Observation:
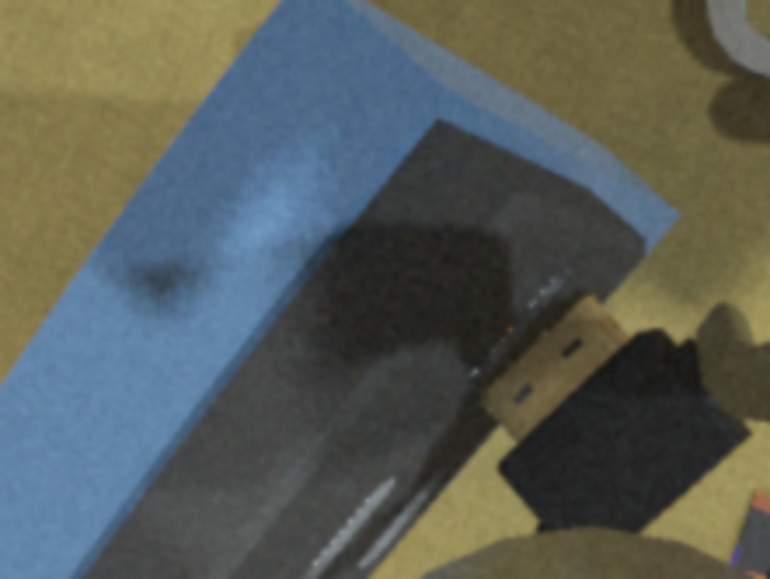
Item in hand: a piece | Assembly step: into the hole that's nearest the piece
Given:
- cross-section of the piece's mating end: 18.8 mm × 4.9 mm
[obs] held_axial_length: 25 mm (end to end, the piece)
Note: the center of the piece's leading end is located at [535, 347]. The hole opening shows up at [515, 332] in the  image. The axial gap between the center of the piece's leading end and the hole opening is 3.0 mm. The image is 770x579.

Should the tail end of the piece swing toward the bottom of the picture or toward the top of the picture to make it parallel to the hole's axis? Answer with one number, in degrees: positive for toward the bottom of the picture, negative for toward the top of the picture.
-7

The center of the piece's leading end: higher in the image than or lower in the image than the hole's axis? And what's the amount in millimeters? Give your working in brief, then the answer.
Leading end at [535, 347], hole at [515, 332]
Gap along the axis ≈ 3.0 mm
Pushed straight in, it lands at [517, 330]
Its miss has a component of 2.6 px toward the top of the picture
Scale that way ≈ 8.4 px/mm
Offset = 2.6 / 8.4 = 0.3 mm
Final answer: Higher, 0.3 mm

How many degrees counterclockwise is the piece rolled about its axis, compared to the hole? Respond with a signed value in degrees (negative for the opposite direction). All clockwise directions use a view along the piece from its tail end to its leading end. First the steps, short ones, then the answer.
Across its leading end, its midline runs from [481, 398] to [590, 294]
Matched to the hole, that would run from [479, 399] to [592, 294]
So it's rolled about 5° counterclockwise
Final answer: +5

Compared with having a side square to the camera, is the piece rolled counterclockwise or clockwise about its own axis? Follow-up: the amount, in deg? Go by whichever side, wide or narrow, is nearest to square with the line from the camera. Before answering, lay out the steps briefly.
Across its leading end, its midline runs from [481, 398] to [590, 294]
Square to the camera, that would run from [475, 398] to [595, 296]
So it's rolled about 18° counterclockwise
Final answer: Counterclockwise, 18 degrees
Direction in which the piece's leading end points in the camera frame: [-0.65, -0.75, 0.14]
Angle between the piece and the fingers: 70 degrees
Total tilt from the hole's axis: 7 degrees
